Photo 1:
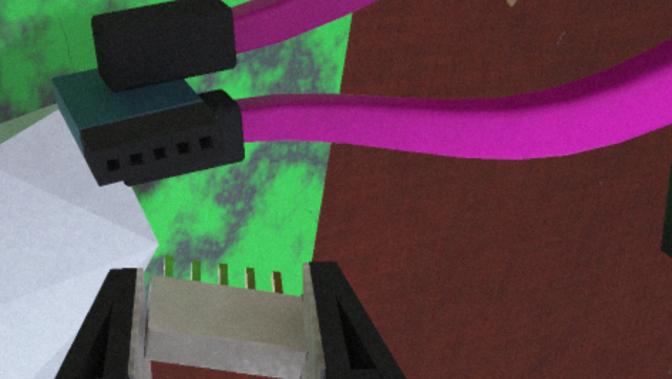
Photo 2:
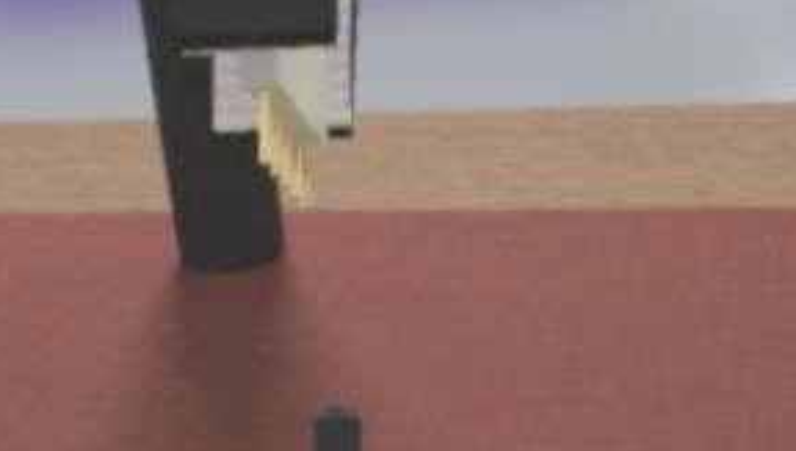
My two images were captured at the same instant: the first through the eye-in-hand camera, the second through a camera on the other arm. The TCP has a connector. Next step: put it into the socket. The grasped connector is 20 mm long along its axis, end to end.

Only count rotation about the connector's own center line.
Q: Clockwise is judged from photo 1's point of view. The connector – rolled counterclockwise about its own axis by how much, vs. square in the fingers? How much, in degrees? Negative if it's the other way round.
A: -12

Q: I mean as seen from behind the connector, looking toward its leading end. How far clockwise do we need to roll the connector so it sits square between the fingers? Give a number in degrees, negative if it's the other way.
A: -12
